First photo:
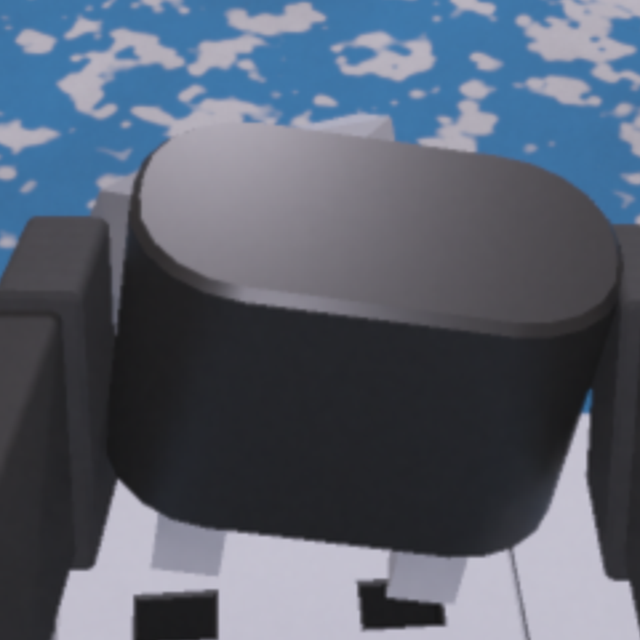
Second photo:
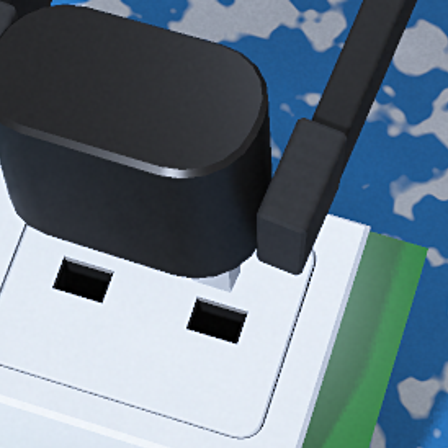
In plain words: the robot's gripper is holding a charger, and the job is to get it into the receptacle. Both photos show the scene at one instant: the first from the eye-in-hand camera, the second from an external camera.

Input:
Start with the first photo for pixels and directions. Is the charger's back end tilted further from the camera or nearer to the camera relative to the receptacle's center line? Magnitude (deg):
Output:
0°
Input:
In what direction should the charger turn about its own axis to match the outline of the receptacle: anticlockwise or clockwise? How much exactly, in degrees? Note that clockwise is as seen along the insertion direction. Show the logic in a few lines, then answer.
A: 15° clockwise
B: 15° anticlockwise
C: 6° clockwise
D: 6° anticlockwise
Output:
Across its tip, its midline runs from [152, 554] to [452, 590]
Matched to the receptacle, that would run from [151, 567] to [451, 578]
So it's rolled about 6° clockwise
So: D
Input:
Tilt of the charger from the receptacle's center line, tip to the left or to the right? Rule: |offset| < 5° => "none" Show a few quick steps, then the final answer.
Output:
Tip at [303, 572]
30 mm back along its center line: [354, 341]
If it were straight, that would be at [297, 342]
The difference has a component of 56.2 px to the right
At about 12.03 px/mm, that's 56.2 / 12.03 = 4.7 mm
Its back end leans asin(4.7 / 30) = 9° that way, so its tip points to the left
So: Left
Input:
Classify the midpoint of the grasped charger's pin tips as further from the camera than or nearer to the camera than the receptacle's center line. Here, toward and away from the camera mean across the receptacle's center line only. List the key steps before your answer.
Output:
The first photo: tip at [303, 572], receptacle at [288, 610]
The second photo: tip at [149, 256], receptacle at [149, 299]
Let g be the gap along the axis, d the offset away from the first photo's camera, and s the offset to the right in the first photo
s ≈ 1.5 mm
In the first photo it looks 3.3 mm out along the axis: 0.6 g + 0.8 d - 0.01 s = 3.3
In the second photo it looks 6.6 mm out along the axis: 0.46 g - 0.87 d + 0.19 s = 6.6
Solving: g = 8.9 mm, d = -2.5 mm
So: Nearer
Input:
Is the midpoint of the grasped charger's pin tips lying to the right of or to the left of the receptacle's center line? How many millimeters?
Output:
Right, 1.5 mm
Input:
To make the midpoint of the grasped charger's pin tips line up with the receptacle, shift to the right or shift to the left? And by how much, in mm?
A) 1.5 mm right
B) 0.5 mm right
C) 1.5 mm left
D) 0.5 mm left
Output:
C
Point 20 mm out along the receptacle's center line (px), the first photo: [284, 471]
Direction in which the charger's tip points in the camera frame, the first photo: [-0.15, 0.80, 0.58]
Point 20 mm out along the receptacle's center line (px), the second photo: [158, 237]
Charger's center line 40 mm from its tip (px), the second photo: [124, 101]
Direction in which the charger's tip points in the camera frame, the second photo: [0.15, 0.41, 0.90]
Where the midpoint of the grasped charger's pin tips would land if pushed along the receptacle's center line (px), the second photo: [146, 283]
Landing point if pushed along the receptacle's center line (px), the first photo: [304, 631]
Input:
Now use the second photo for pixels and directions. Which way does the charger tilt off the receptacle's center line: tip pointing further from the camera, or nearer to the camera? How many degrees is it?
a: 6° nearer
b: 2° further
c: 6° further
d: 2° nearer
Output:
d
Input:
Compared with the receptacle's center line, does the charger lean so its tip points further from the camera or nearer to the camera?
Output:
Nearer
